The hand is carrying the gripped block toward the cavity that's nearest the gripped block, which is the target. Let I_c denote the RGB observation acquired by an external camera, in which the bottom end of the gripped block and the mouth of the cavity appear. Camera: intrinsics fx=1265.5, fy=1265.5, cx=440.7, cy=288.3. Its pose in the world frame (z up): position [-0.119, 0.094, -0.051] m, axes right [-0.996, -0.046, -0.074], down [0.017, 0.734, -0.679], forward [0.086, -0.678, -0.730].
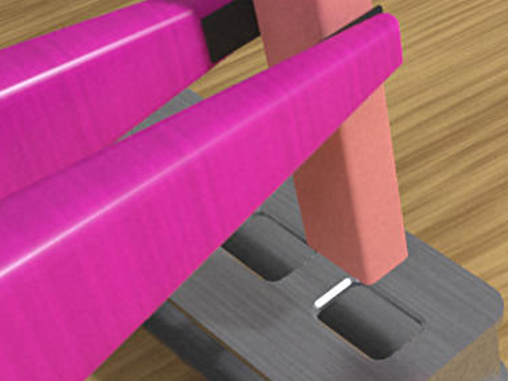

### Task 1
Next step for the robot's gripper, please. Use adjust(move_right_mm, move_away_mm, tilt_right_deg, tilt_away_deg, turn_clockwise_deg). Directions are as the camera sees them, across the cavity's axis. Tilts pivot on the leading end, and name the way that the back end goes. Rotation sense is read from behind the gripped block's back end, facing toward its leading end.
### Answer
adjust(-0.2, -0.5, 0, 0, 0)
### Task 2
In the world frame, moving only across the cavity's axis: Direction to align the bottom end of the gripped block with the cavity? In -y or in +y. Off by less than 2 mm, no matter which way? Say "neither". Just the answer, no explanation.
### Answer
neither
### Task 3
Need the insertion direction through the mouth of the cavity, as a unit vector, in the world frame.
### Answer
[0.00, 0.00, -1.00]
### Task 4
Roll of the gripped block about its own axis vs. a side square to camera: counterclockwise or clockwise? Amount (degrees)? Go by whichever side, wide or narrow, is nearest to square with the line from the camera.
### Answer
counterclockwise, 35°
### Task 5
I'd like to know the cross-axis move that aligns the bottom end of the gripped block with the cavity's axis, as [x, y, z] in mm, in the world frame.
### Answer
[0.1, 0.6, 0.0]
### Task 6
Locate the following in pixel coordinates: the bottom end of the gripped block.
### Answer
[357, 249]
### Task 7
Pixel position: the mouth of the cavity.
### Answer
[368, 317]
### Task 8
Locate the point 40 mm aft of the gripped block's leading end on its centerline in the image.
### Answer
[321, 52]
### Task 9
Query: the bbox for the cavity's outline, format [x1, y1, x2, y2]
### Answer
[309, 274, 427, 362]
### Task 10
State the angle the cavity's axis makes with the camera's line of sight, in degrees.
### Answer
42°
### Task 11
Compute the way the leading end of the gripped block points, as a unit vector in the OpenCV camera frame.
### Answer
[0.08, 0.68, 0.73]
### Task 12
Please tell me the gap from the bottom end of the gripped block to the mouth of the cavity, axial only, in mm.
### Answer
16.3 mm
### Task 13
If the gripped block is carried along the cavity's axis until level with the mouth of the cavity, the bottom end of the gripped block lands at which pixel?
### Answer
[368, 314]
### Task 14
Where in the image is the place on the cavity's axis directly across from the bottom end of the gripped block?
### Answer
[356, 251]
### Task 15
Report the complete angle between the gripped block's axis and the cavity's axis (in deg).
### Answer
0°
